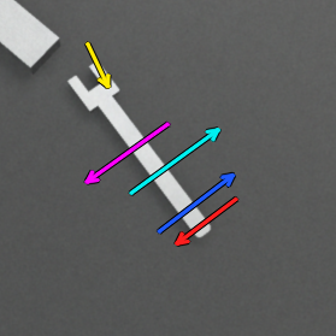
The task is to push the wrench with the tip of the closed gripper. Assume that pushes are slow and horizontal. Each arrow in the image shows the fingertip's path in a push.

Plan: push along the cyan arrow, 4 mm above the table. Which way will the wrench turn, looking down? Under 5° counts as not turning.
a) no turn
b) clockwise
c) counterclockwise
c
